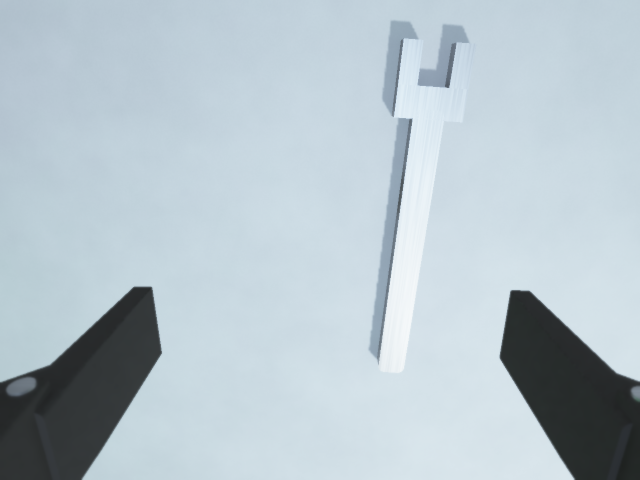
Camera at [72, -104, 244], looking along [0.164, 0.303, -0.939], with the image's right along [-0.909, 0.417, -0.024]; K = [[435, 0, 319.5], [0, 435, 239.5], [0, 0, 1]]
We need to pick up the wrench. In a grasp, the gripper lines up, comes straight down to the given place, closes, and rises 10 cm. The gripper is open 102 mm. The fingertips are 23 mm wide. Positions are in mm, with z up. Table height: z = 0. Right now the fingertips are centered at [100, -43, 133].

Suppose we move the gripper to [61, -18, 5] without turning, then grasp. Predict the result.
It's held firmly, and lifts cleanly.

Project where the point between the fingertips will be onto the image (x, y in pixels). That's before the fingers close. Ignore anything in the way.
[410, 216]

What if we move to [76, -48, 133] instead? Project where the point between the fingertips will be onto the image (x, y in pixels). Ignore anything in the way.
[398, 278]

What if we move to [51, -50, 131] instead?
[483, 237]

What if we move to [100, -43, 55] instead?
[329, 235]

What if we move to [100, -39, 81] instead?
[334, 265]

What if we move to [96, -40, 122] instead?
[343, 308]

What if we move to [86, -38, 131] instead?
[379, 317]

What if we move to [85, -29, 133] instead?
[393, 343]
